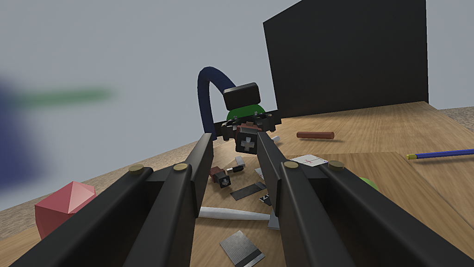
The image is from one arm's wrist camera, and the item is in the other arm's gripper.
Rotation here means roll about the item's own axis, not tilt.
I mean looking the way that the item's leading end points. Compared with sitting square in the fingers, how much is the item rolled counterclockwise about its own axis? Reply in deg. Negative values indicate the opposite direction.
19

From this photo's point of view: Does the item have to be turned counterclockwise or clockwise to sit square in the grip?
Counterclockwise

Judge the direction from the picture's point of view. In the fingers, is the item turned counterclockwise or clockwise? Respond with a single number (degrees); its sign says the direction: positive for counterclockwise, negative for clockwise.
-19
